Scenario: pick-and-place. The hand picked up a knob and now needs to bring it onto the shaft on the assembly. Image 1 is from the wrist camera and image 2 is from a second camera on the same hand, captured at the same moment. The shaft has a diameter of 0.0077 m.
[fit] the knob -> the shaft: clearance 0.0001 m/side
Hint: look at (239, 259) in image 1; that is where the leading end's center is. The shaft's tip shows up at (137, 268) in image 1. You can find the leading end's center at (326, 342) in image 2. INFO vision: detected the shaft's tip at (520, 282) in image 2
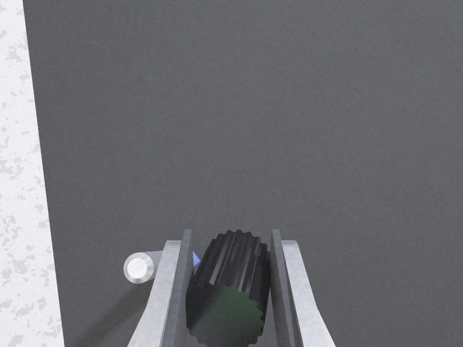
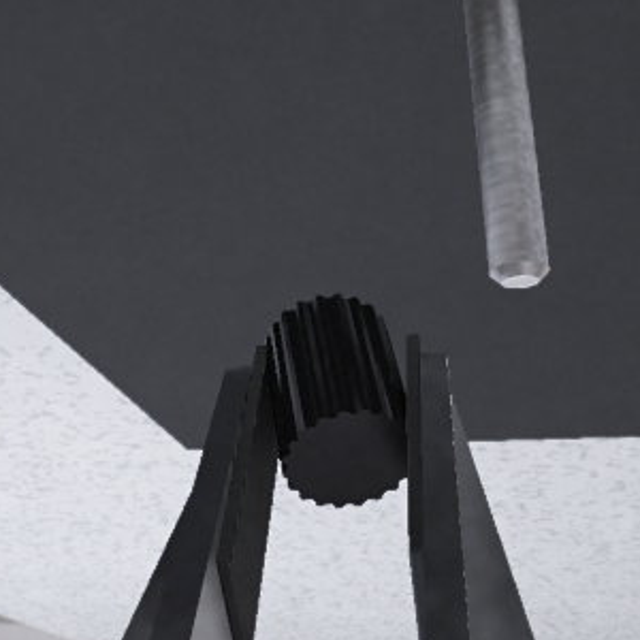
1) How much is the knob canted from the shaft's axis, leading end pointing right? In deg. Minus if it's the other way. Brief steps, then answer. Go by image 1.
Leading end at (239, 259)
20 mm back along its center line: (221, 318)
If it were straight, that would be at (241, 263)
The difference has a component of 19.4 px left
At about 5.41 px/mm, that's 19.4 / 5.41 = 3.6 mm
Its tail end leans asin(3.6 / 20) = 10° that way, so its leading end points right
So: 10

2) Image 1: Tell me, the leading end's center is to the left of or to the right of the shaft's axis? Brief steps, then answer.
Leading end at (239, 259), shaft at (137, 268)
Gap along the axis ≈ 5.4 mm
Pushed straight on, it lands at (238, 258)
Its miss has a component of 101.2 px right
Scale that way ≈ 4.01 px/mm
Offset = 101.2 / 4.01 = 25.2 mm
So: right

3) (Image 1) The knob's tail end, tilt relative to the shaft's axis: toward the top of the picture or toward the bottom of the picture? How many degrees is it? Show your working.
Leading end at (239, 259)
20 mm back along its center line: (221, 318)
If it were straight, that would be at (241, 263)
The difference has a component of 56.4 px toward the bottom of the picture
At about 5.64 px/mm, that's 56.4 / 5.64 = 10.0 mm
Its tail end leans asin(10.0 / 20) = 30° that way, so its leading end points toward the top of the picture
So: down, 30°

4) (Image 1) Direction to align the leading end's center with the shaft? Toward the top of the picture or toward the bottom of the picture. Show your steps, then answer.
Leading end at (239, 259), shaft at (137, 268)
Gap along the axis ≈ 5.4 mm
Pushed straight on, it lands at (238, 258)
Its miss has a component of 9.4 px toward the top of the picture
Scale that way ≈ 4.12 px/mm
Offset = 9.4 / 4.12 = 2.3 mm
So: down

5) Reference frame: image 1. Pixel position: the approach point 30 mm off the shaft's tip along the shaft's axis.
(93, 278)

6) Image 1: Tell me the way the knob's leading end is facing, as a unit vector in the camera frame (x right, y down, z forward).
[0.18, -0.33, 0.93]

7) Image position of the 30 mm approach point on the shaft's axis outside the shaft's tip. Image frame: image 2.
(546, 526)

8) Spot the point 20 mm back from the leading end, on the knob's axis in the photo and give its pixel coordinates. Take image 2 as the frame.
(351, 459)

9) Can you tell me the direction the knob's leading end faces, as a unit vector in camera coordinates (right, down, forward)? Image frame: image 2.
[-0.18, -0.55, 0.82]

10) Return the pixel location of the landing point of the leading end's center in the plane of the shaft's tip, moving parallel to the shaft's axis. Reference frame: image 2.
(325, 302)

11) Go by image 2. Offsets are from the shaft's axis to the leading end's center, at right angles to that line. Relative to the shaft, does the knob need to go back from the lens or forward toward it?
Forward toward the lens, 3.0 mm.

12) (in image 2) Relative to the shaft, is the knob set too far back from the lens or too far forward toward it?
Too far back from the lens, 3.0 mm.

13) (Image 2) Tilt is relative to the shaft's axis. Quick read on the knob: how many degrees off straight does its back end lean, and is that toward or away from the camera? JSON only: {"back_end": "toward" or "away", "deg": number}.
{"back_end": "toward", "deg": 31}
